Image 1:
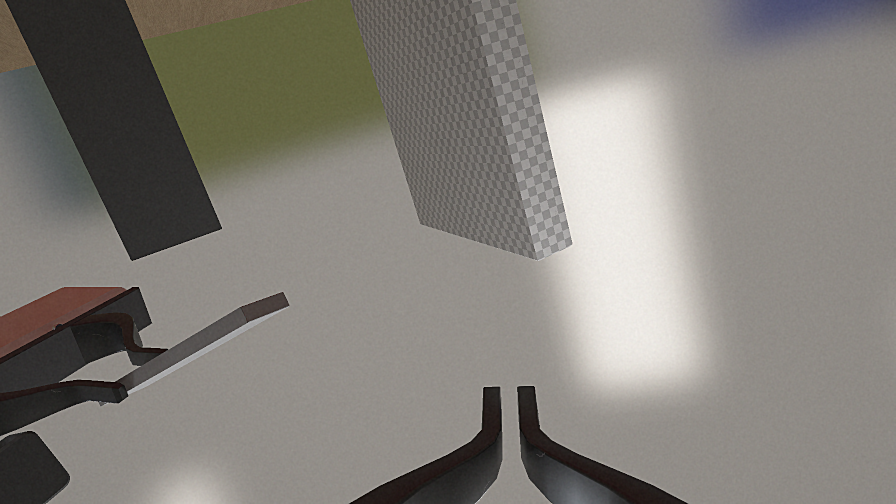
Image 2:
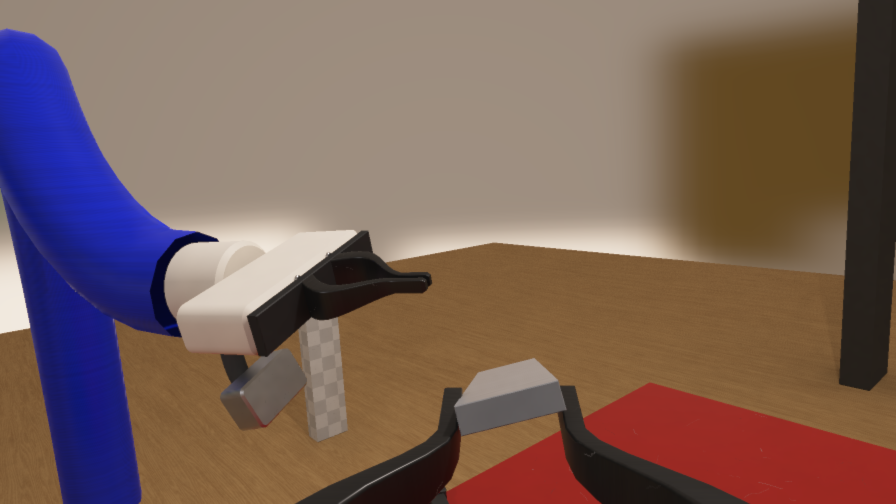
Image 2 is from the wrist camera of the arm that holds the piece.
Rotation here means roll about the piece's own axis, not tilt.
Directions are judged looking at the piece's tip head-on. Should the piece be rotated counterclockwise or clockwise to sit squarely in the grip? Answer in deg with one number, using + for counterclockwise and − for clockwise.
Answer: 13
